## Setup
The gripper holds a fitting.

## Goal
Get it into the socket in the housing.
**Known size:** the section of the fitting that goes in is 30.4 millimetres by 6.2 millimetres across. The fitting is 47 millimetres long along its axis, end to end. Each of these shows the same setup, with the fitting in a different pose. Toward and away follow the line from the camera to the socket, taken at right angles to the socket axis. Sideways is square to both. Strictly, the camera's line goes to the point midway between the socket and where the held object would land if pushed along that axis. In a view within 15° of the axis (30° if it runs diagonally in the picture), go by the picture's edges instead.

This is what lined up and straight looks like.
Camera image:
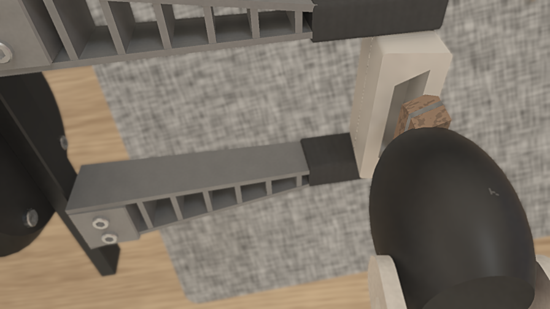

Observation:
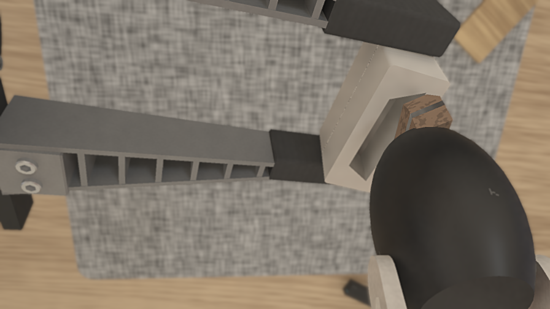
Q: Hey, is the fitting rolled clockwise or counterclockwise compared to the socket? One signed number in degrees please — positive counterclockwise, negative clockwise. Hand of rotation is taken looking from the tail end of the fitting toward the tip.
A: +17.9
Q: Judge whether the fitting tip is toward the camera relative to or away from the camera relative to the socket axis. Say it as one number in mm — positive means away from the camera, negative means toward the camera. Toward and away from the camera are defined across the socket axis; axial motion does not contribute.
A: -1
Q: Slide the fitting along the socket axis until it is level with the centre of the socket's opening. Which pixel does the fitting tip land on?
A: (403, 129)
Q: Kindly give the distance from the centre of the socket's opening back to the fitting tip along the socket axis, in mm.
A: 2

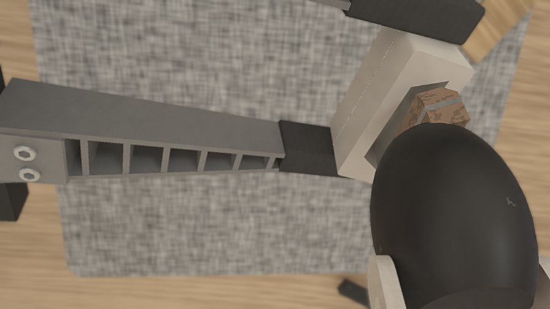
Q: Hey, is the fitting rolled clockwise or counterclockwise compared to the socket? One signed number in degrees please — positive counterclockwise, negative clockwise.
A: +11.6
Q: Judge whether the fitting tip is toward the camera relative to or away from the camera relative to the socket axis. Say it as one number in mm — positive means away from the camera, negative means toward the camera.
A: -1
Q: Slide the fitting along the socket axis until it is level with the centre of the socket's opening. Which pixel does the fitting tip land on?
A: (409, 120)
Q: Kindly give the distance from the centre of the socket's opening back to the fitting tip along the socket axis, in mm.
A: 1

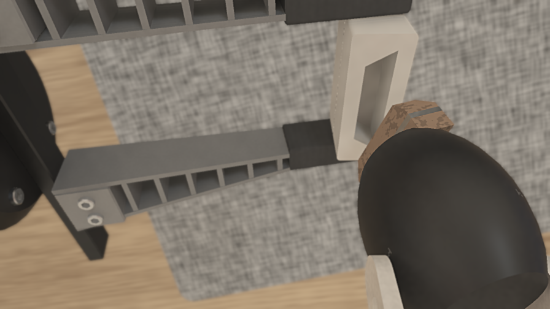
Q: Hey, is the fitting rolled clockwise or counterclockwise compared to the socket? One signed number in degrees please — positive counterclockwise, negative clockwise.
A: -20.4
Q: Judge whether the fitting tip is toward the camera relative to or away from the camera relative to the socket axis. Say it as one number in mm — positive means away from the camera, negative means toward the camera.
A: +2
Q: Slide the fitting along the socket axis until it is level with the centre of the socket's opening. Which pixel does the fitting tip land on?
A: (373, 111)
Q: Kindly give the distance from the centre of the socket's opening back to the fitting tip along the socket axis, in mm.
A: 11

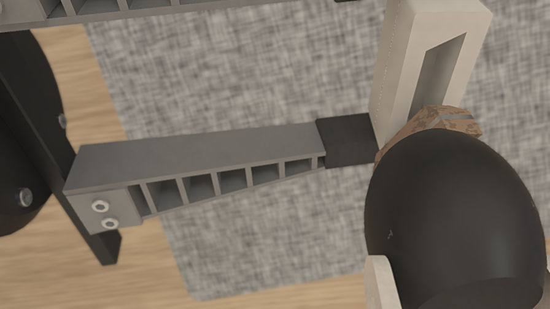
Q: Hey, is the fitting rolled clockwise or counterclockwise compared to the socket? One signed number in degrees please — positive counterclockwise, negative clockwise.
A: -30.2
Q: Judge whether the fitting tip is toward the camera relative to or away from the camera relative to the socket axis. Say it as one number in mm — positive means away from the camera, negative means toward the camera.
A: +7
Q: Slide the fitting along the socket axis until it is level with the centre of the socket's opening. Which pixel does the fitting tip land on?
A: (405, 131)
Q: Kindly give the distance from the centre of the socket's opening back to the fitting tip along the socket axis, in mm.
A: 1

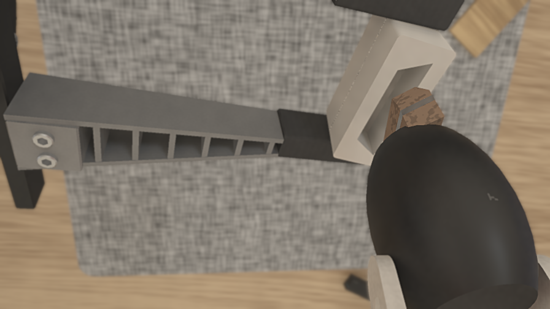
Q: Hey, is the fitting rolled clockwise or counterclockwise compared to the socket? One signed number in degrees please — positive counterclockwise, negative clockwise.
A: +21.0
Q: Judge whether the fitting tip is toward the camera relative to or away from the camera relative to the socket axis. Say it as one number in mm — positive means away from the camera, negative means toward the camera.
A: -2
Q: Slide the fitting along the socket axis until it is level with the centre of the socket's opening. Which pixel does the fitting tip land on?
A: (387, 104)
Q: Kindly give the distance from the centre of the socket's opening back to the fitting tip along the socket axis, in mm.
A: 10

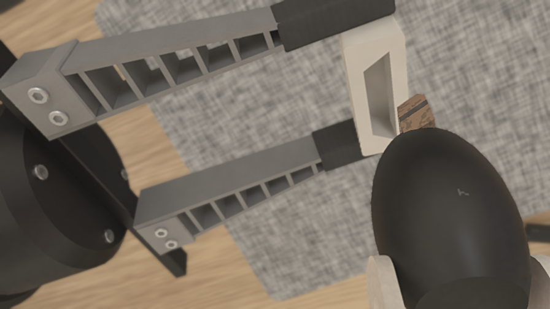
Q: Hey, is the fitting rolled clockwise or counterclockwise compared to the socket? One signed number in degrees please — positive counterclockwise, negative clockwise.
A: +1.6
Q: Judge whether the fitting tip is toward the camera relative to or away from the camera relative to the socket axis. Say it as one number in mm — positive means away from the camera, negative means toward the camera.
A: -1
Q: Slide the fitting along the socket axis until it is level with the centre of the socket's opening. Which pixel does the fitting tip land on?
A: (393, 94)
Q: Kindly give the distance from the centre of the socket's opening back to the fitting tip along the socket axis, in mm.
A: 19

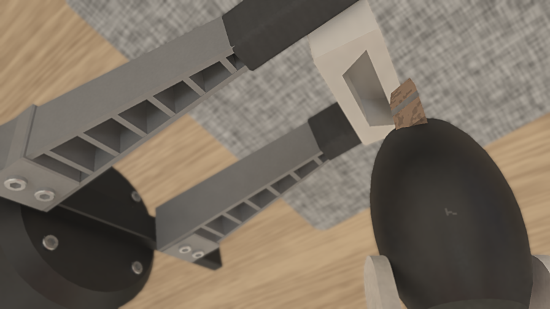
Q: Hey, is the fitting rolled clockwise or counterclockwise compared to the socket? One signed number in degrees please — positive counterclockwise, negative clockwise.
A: +0.3
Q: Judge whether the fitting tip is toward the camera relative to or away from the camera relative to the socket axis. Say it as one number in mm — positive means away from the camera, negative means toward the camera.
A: 0
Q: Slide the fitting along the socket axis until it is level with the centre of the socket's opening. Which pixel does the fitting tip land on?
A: (398, 85)
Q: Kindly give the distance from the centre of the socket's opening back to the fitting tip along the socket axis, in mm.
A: 10
